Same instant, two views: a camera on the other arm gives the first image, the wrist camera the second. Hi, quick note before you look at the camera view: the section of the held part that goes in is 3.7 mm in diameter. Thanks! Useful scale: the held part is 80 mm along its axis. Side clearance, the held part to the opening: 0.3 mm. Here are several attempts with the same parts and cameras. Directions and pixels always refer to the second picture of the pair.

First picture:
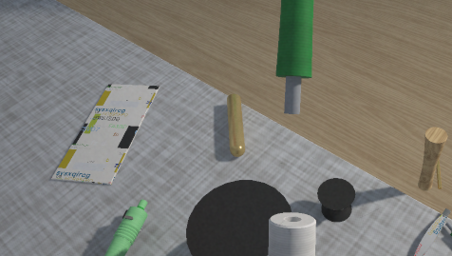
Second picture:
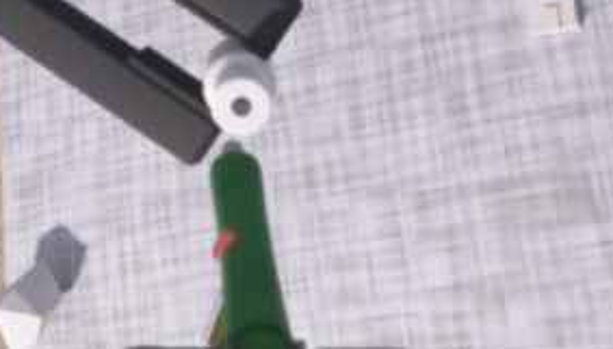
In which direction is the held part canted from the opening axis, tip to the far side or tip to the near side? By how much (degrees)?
Near side, 4°

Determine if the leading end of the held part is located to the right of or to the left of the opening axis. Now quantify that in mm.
Left, 2.2 mm
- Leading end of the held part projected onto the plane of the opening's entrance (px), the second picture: (229, 95)

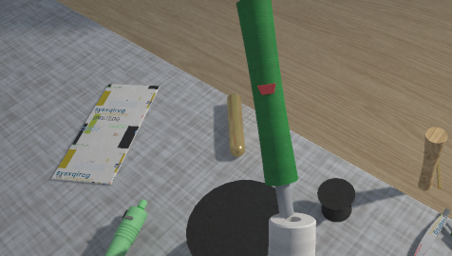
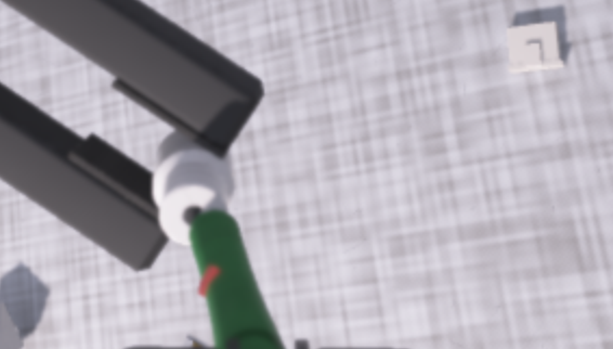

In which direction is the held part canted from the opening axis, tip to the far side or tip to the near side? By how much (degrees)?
Far side, 8°

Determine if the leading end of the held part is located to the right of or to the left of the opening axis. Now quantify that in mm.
Right, 2.6 mm
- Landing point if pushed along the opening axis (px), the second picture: (209, 216)

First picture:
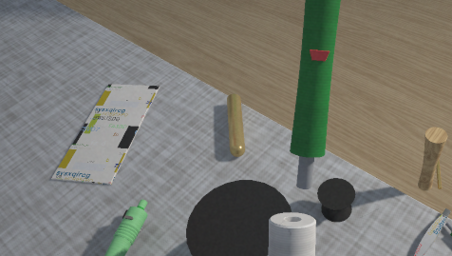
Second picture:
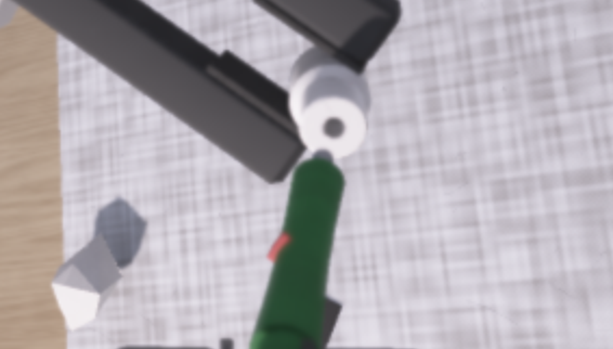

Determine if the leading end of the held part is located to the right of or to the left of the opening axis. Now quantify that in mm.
Left, 2.4 mm
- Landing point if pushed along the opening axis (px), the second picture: (320, 136)

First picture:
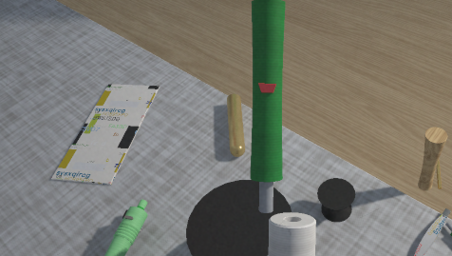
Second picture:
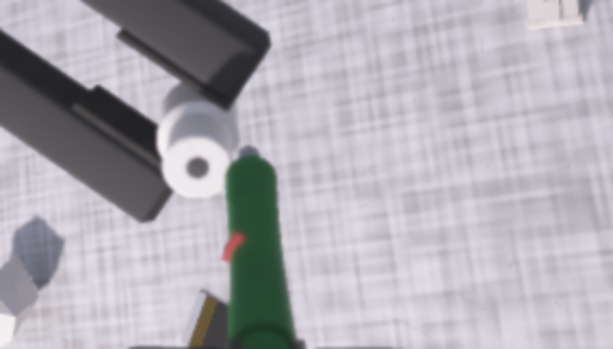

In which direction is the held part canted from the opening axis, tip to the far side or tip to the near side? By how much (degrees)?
0°

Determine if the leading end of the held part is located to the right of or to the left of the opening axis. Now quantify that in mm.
Right, 8.6 mm
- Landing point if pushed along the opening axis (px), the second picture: (248, 154)

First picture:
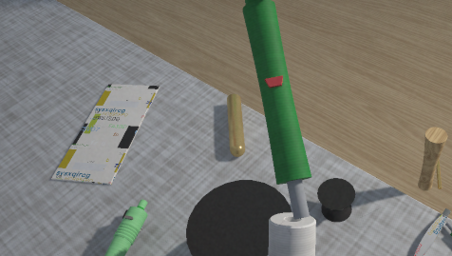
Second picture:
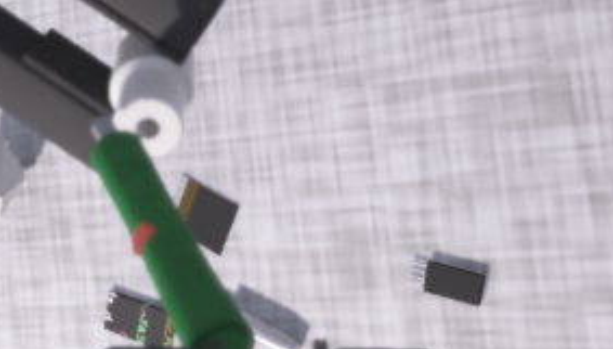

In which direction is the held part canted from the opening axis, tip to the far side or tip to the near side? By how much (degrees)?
Far side, 5°

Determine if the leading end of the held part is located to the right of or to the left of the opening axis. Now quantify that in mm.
Left, 7.5 mm
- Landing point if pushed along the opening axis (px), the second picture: (104, 116)

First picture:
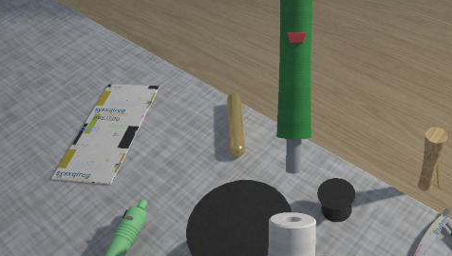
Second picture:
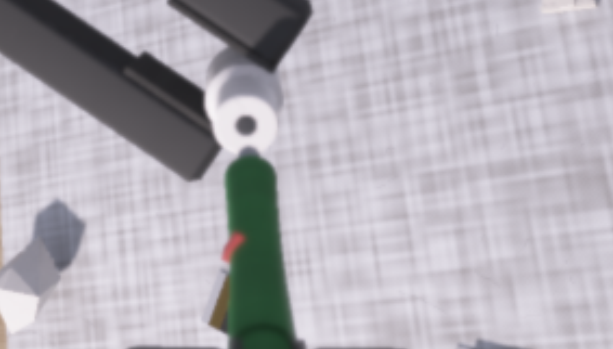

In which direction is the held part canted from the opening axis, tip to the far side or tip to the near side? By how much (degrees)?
0°

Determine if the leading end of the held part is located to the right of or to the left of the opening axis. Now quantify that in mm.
0.0 mm
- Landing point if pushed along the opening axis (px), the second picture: (246, 125)
